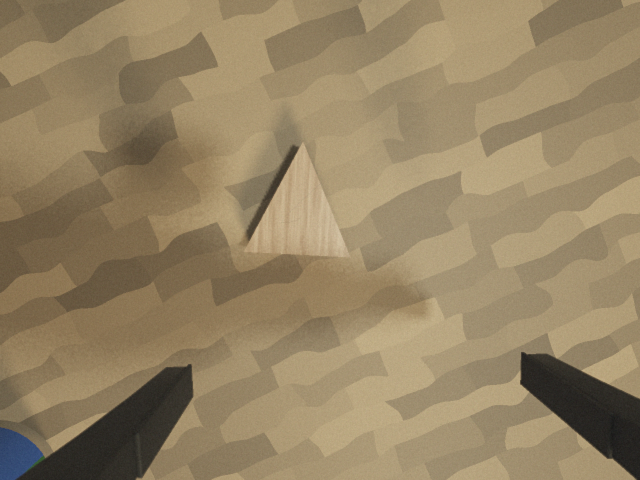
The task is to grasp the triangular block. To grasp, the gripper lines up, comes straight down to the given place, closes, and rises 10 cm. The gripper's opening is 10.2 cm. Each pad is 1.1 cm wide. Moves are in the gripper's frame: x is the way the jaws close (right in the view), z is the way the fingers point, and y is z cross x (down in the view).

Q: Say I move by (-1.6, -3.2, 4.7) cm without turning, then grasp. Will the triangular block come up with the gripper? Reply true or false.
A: true

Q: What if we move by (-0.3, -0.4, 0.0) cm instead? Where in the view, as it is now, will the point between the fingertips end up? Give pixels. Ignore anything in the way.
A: (348, 361)

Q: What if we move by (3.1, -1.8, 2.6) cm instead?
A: (429, 292)

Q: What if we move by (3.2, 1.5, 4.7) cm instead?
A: (417, 355)

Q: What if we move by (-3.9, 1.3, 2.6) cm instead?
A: (247, 379)

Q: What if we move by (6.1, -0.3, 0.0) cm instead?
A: (553, 356)

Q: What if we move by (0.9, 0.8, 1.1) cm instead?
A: (379, 379)
